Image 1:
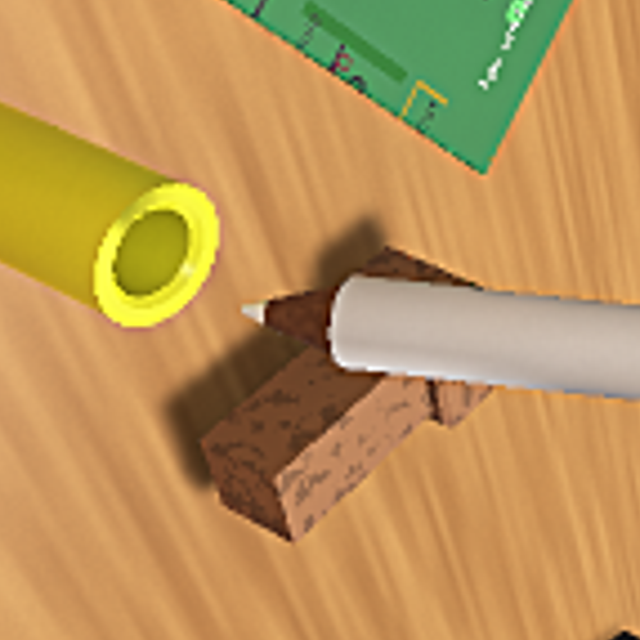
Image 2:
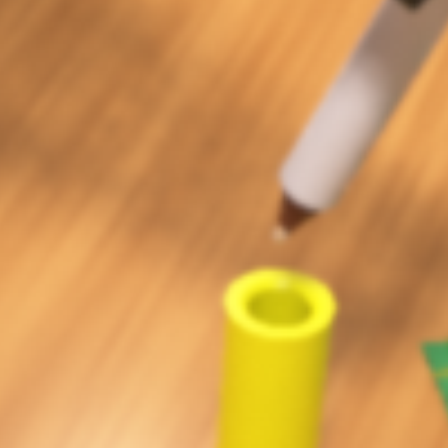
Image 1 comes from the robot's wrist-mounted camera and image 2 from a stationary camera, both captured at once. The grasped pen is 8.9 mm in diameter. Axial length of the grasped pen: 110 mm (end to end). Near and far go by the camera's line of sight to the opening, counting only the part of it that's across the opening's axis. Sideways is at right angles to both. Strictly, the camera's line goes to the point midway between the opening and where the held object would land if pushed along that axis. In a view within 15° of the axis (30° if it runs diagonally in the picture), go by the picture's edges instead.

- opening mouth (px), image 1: (158, 255)
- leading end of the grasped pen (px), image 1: (243, 309)
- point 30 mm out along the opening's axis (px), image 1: (388, 365)
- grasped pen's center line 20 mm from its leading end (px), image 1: (440, 331)
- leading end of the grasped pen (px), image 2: (278, 238)
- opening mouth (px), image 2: (280, 303)
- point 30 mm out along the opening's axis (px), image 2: (295, 130)
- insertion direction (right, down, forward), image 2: [-0.07, 0.76, 0.65]
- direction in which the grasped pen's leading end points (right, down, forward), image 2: [-0.40, 0.62, 0.68]
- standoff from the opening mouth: 0.0120 m
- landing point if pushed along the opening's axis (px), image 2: (272, 305)
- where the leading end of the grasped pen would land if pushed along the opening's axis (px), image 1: (155, 267)
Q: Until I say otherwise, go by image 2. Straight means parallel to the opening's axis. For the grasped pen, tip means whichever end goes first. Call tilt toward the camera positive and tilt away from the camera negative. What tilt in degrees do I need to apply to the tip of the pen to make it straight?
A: +5.6°
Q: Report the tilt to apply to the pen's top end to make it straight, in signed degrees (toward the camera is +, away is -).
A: -5.6°
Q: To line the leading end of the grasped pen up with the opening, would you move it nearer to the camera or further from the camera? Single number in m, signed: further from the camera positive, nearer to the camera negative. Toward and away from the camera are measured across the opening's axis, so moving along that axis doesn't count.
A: 0.0007
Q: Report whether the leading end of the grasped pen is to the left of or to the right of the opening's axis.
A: left
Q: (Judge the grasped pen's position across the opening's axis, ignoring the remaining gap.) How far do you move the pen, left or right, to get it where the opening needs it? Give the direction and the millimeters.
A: 1.0 mm right
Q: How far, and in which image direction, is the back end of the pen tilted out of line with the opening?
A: 19.8° to the right
